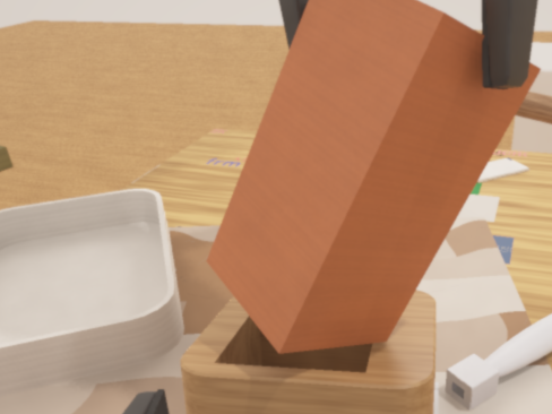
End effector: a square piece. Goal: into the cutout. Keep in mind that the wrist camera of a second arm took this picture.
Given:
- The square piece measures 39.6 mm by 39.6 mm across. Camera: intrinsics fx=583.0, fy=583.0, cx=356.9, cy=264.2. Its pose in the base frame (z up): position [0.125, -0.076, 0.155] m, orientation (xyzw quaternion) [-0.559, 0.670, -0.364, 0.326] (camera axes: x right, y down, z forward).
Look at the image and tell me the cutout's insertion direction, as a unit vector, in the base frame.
[-0.20, 0.06, -0.98]

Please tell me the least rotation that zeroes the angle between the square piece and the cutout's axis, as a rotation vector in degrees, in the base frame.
[-24, 8, 5]

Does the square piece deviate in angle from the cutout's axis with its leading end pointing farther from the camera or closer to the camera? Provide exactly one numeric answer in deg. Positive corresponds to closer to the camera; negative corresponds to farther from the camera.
-8

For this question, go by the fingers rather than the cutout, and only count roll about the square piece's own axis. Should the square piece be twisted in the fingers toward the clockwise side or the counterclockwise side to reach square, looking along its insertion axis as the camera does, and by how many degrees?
the counterclockwise side, 3 degrees

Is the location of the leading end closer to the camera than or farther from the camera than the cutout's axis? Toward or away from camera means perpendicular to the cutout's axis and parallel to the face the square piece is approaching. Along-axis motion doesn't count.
Closer

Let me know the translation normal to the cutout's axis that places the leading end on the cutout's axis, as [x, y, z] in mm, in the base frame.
[4.1, -1.9, -1.0]

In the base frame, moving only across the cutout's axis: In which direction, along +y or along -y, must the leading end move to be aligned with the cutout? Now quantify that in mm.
1.9 mm -y

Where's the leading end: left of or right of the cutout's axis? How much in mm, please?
1.7 mm left

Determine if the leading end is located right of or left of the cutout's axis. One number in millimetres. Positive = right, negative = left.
-1.7
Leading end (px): x=298, y=302
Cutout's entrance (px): x=305, y=333
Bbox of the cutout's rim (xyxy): [213, 303, 380, 372]
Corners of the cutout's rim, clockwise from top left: x=258, y=303, x=380, y=309, x=365, y=372, x=213, y=363
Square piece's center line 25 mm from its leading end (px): x=333, y=227
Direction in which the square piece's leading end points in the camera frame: [-0.42, 0.83, 0.37]
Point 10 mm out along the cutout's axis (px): x=304, y=302
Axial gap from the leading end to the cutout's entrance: 12.1 mm
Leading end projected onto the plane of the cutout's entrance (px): x=299, y=340
